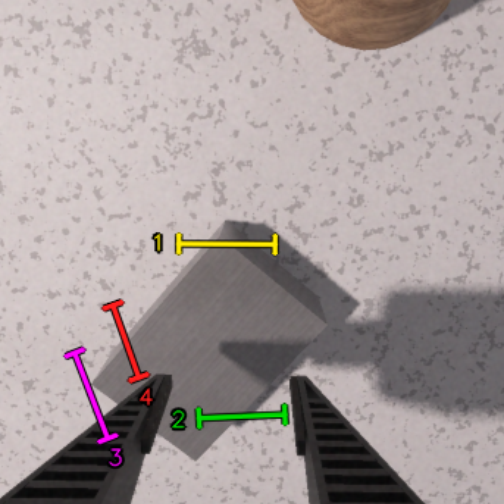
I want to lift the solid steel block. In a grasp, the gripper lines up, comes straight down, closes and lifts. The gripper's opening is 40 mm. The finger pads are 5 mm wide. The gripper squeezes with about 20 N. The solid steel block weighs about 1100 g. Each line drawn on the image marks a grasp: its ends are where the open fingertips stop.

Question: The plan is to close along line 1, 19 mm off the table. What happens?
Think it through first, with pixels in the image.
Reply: Open fingertips: [178, 243] and [275, 244]
Way in: clear.
The fingers overlap it by 11 mm from their tips.
They meet a corner or a slope.
That's too steep for friction to hold.
Answer: It slips out as the fingers close.
